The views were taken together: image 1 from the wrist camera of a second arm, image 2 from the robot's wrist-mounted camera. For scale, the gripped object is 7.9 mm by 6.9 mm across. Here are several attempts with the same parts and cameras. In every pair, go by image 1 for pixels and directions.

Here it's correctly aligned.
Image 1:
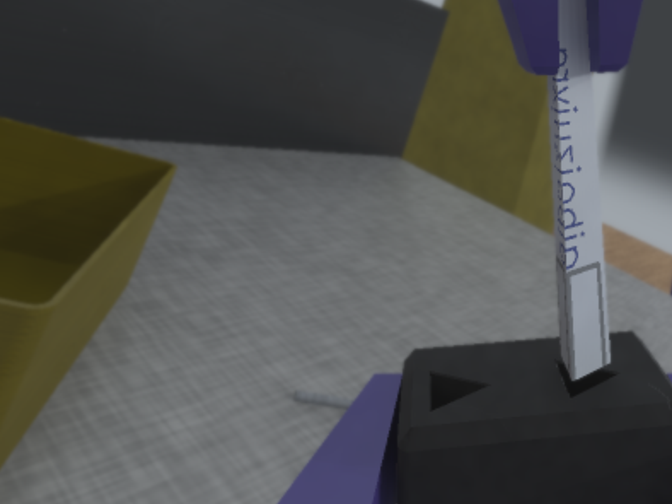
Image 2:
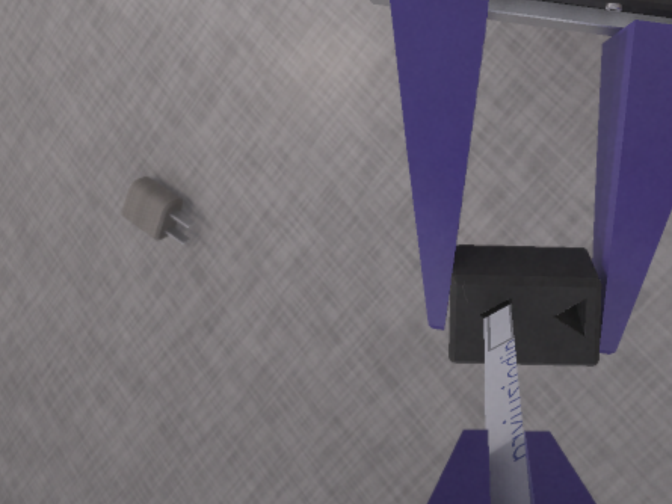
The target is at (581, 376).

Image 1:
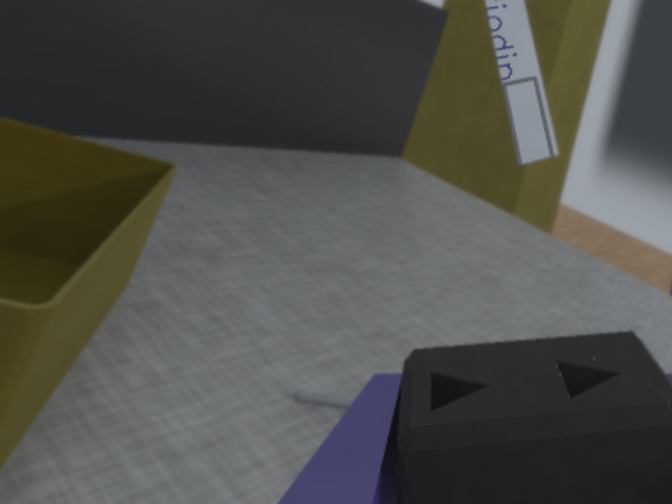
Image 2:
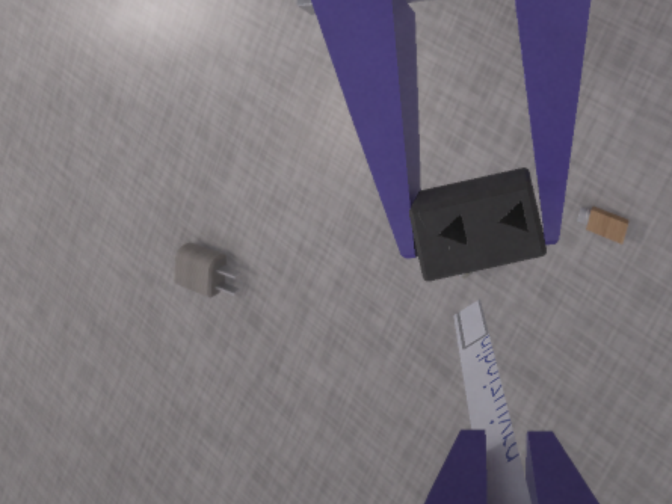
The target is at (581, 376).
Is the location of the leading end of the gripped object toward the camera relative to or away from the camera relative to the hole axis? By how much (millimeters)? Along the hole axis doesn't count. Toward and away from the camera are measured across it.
Away, 11 mm
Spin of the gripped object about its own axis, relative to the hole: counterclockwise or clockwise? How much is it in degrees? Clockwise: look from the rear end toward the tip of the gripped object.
Clockwise, 15°

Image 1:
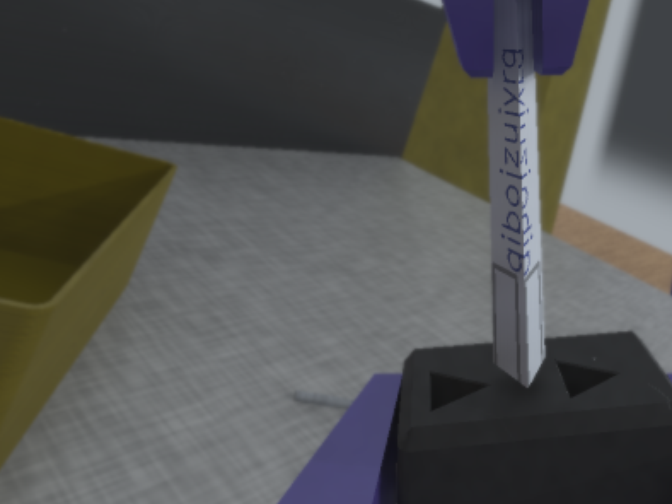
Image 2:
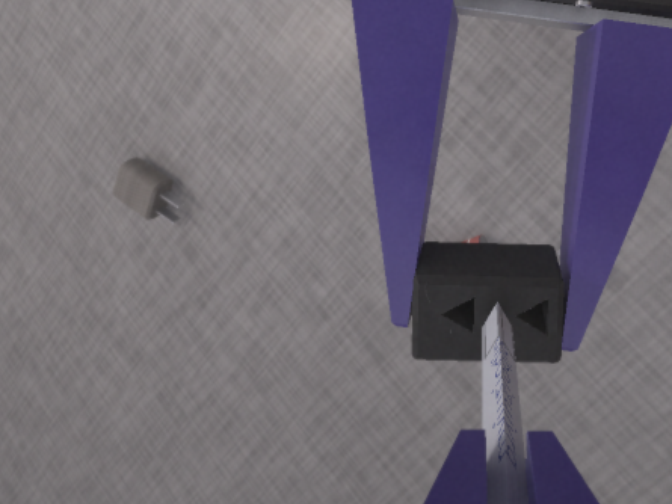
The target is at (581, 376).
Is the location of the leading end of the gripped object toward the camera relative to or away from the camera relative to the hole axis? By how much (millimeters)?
Toward, 2 mm
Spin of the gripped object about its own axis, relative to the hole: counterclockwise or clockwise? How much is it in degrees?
Counterclockwise, 32°

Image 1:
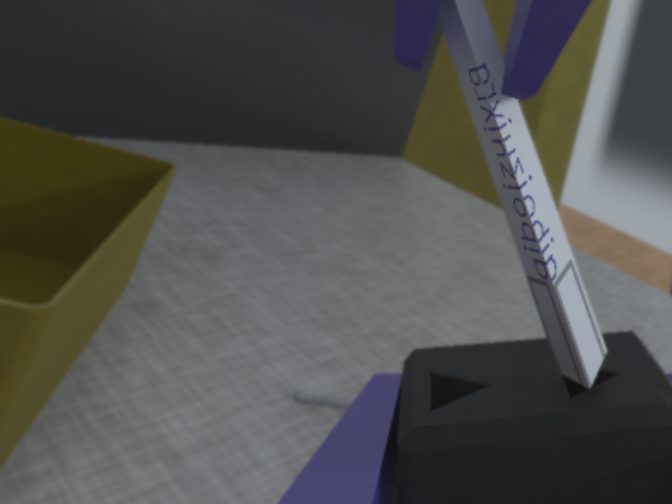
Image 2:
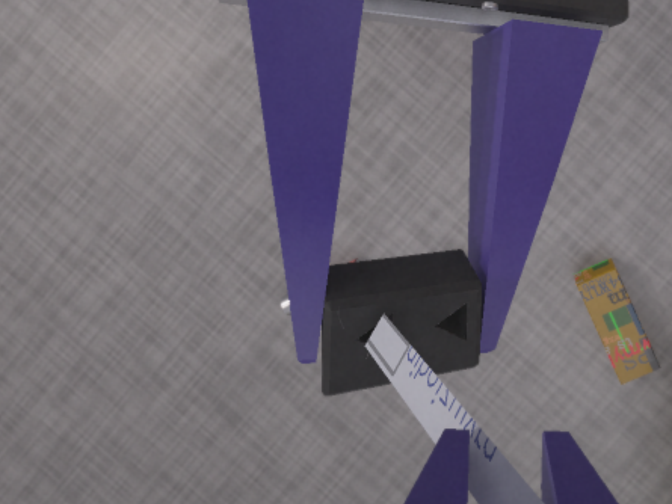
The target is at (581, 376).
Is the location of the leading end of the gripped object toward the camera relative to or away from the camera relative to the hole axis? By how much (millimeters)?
Toward, 2 mm
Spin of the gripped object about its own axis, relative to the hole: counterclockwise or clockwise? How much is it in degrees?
Counterclockwise, 23°

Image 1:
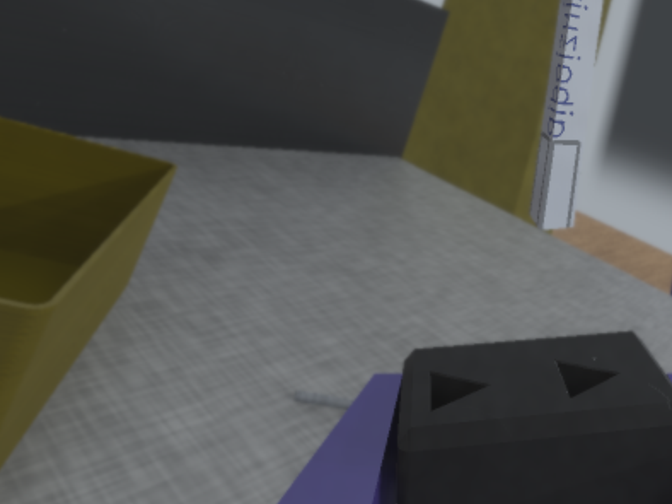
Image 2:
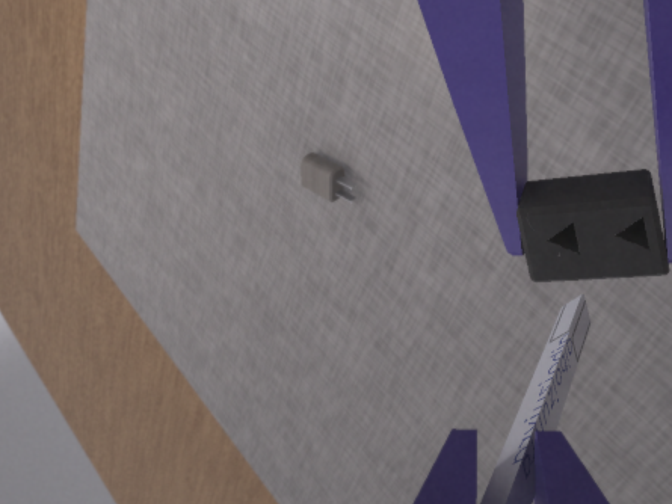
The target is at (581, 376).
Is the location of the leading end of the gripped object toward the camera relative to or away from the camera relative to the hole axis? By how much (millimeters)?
Away, 7 mm
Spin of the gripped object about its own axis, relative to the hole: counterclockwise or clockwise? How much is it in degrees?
Counterclockwise, 3°

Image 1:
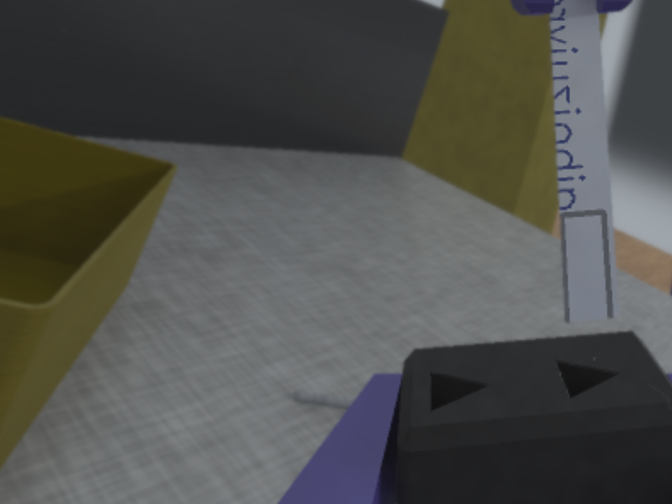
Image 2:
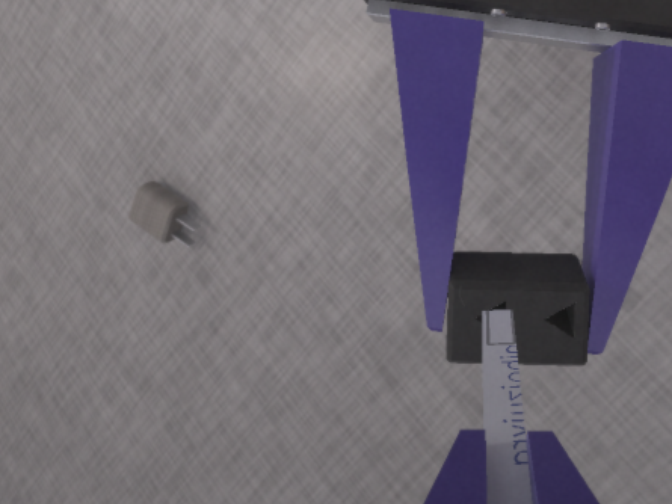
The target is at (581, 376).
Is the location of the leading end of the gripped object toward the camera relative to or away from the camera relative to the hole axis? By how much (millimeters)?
Toward, 6 mm
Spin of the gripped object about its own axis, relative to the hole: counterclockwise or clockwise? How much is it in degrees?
Clockwise, 27°
